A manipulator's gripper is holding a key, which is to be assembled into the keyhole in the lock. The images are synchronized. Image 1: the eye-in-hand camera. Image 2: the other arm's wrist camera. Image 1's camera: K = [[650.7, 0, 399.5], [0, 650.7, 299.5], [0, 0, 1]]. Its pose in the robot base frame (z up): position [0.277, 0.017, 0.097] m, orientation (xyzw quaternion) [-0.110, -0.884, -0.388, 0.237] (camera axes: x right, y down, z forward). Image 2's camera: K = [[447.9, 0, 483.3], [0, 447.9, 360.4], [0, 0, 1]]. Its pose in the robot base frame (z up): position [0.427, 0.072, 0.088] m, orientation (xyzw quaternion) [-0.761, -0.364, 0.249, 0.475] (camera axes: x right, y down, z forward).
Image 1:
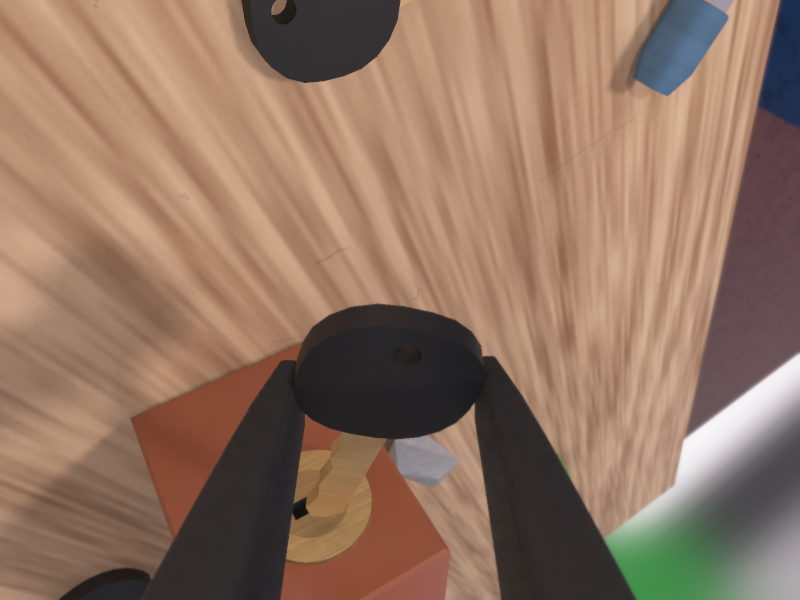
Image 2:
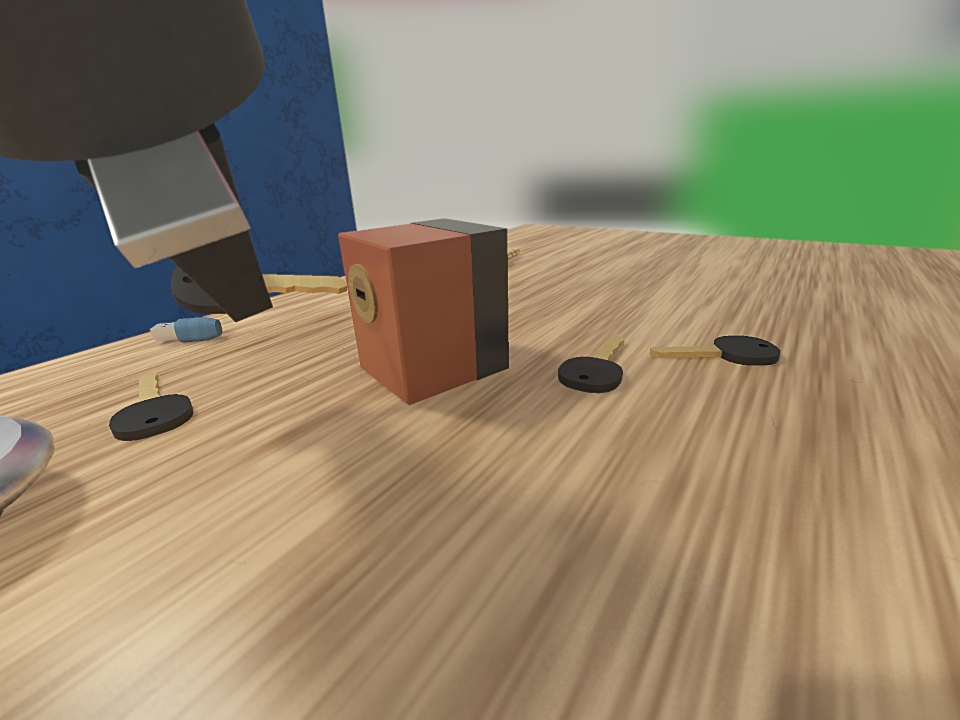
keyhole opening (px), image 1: [312, 502]
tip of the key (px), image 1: [317, 509]
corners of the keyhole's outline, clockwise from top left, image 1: [288, 506], [328, 485], [336, 499], [295, 520]
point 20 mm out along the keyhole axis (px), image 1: [299, 450]
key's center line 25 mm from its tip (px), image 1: [354, 440]
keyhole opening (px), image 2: [360, 294]
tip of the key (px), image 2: [346, 286]
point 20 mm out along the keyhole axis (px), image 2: [308, 305]
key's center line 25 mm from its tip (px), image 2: [273, 285]
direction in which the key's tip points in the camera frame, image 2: [0.93, -0.04, 0.36]
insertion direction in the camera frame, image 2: [0.79, -0.28, 0.54]
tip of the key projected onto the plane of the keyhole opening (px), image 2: [359, 283]
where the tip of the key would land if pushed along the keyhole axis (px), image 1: [320, 521]
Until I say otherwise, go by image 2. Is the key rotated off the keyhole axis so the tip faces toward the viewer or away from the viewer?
toward
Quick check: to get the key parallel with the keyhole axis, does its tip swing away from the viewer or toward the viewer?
away
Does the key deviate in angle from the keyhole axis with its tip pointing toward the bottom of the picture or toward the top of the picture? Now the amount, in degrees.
13.0 degrees down
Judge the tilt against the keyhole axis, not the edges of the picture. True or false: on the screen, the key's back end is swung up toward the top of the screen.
True
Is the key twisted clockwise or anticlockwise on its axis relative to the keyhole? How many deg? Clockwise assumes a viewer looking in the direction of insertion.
29.3 degrees clockwise
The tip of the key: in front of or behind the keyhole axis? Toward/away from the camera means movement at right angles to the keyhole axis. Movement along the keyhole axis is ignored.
in front
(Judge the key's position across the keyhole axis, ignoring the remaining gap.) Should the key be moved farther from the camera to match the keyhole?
Yes
